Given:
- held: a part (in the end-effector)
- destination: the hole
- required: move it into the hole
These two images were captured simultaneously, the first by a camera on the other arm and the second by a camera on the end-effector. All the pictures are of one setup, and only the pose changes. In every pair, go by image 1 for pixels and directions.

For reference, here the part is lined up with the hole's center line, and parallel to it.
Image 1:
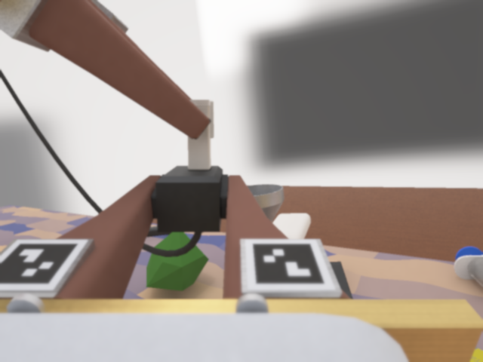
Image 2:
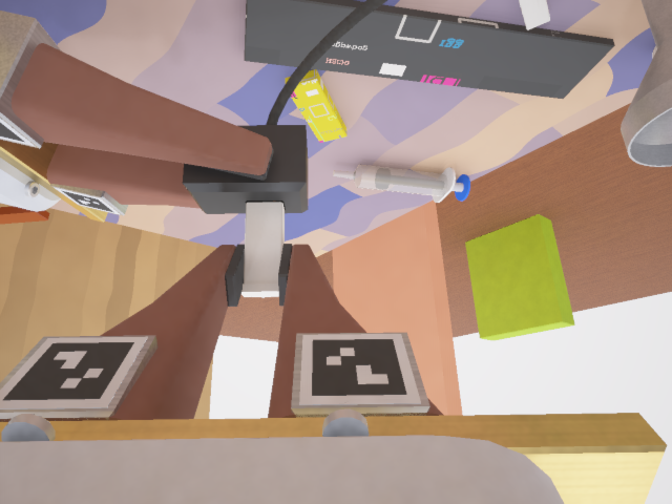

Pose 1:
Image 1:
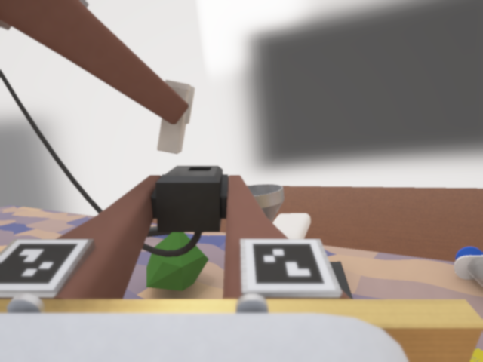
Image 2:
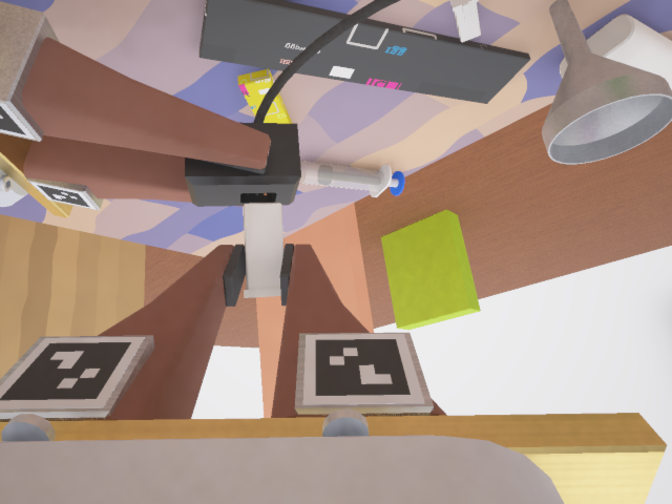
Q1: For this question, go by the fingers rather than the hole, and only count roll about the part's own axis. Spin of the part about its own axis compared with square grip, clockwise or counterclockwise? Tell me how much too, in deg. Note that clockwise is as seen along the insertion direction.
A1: Clockwise, 11 degrees
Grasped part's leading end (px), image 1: (169, 151)

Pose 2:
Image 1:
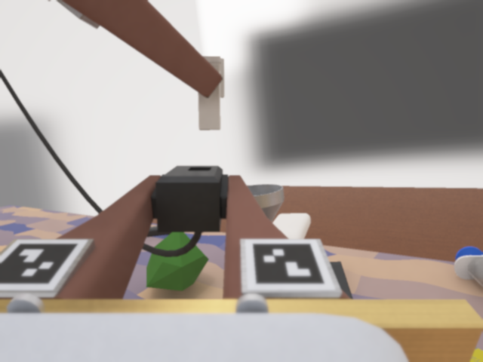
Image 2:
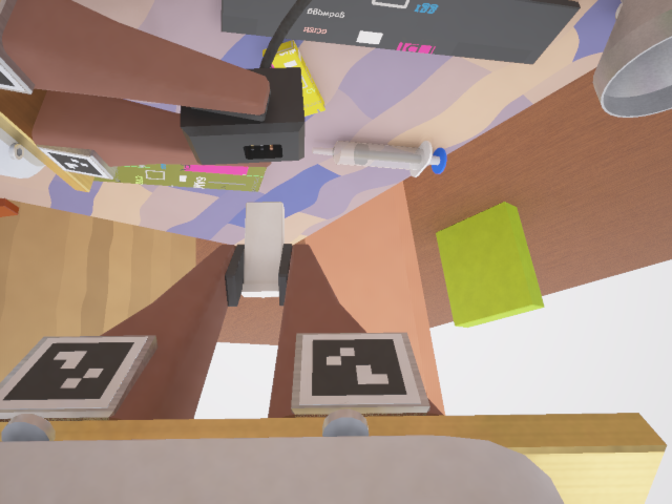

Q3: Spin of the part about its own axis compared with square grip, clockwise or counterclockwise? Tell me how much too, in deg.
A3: 0 degrees
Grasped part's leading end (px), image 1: (210, 129)

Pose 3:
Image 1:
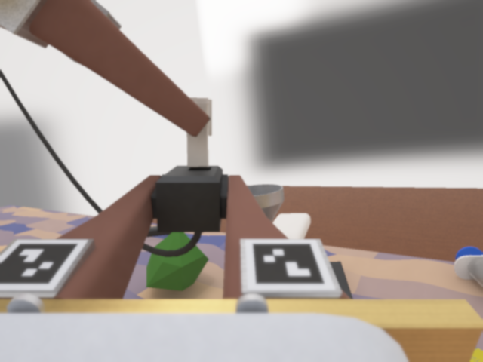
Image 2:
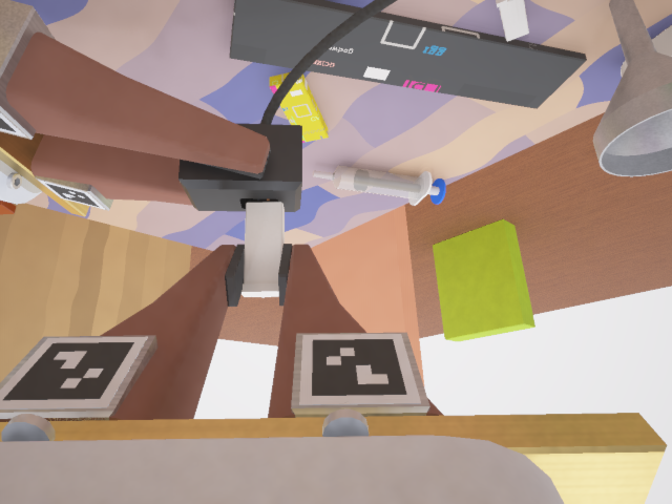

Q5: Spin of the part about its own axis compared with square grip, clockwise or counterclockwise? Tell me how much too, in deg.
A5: 0 degrees
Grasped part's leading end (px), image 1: (198, 165)

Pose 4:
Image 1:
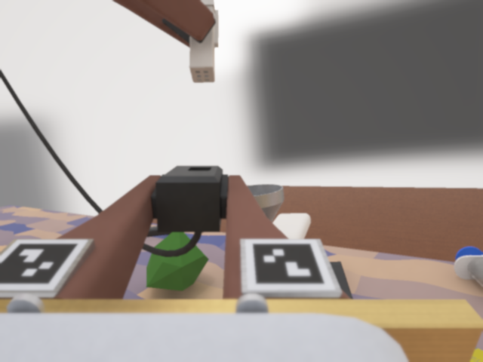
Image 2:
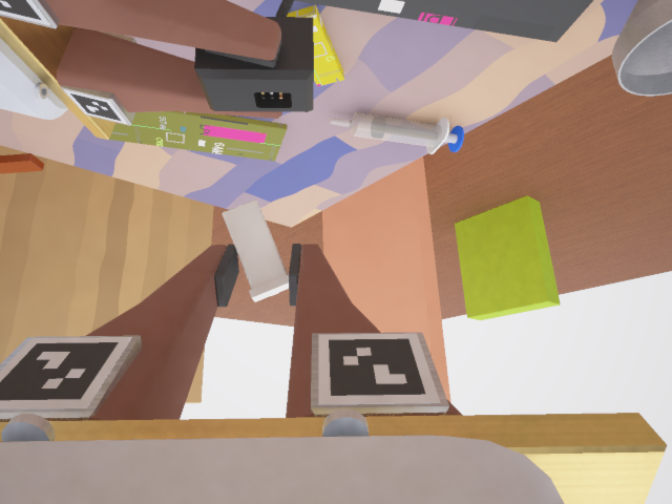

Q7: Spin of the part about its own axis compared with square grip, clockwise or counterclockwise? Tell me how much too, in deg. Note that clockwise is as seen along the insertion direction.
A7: Clockwise, 2 degrees
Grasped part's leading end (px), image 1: (202, 75)

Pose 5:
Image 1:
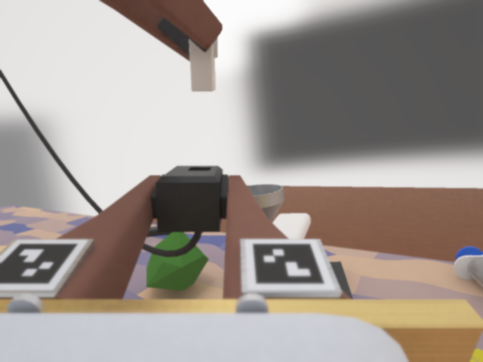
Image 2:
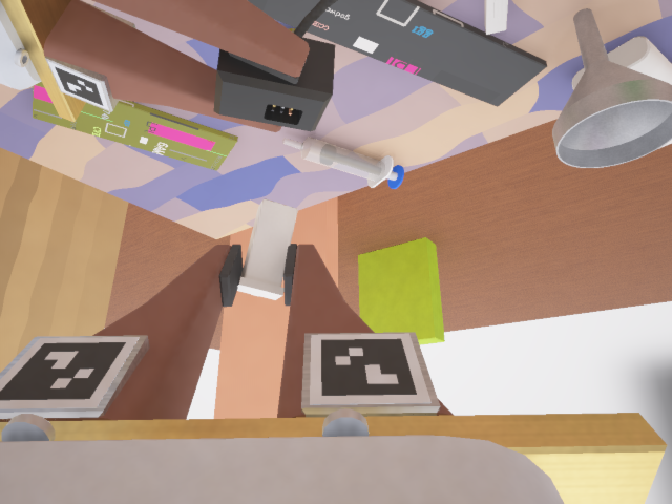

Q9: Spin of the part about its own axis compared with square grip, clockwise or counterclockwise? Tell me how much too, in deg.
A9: Clockwise, 19 degrees
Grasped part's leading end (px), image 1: (204, 90)
